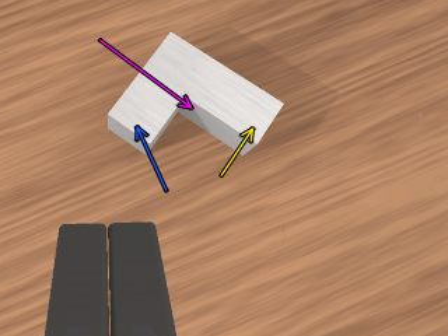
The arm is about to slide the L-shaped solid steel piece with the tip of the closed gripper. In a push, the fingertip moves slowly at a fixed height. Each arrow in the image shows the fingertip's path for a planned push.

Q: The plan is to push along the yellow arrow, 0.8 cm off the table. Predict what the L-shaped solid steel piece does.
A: It slides, and turns counterclockwise by about 20° (seen from above).
